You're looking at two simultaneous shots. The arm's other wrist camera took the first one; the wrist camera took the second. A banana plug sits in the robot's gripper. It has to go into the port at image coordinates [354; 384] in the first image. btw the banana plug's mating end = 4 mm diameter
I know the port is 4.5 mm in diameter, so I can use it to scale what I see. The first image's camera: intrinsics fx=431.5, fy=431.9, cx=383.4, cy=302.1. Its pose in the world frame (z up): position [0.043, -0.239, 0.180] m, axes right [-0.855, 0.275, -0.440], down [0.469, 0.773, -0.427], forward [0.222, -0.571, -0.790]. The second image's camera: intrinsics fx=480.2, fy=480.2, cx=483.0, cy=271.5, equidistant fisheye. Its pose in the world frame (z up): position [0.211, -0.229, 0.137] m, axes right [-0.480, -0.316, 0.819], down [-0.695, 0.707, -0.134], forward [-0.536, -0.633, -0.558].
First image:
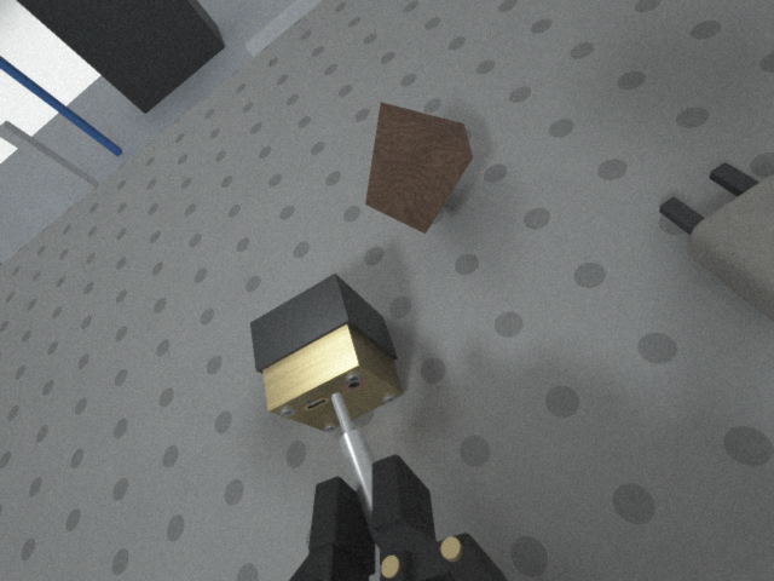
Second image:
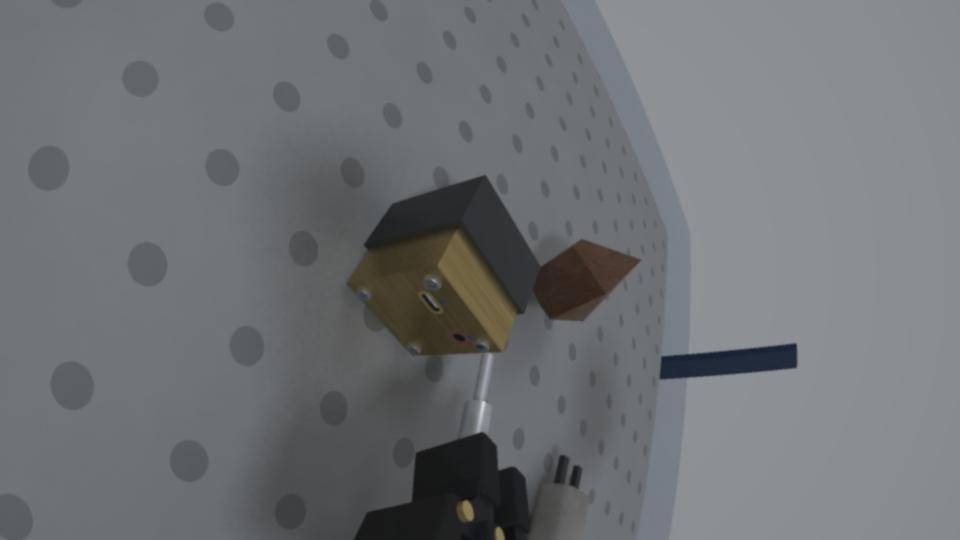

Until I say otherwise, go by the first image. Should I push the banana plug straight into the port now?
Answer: Not yet. Swing the banana plug's tail end 6° left and 8° to the far side, pivoting on its tip. Shift the banana plug 0.78 cm right and 1.43 cm to the far side. Then push it straight in.

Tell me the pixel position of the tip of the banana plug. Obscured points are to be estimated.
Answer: (335, 395)

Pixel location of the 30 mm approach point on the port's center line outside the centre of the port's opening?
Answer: (373, 457)

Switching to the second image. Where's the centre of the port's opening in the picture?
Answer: (459, 337)

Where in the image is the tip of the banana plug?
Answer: (488, 354)

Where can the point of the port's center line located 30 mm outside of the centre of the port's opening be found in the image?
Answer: (427, 409)

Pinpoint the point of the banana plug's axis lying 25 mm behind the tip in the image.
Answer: (474, 426)

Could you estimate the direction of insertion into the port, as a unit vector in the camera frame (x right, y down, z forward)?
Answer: [0.32, -0.71, 0.63]

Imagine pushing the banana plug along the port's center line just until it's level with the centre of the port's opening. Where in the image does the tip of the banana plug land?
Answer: (496, 333)

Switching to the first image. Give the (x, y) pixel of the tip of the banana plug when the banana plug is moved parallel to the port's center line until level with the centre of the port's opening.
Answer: (330, 374)
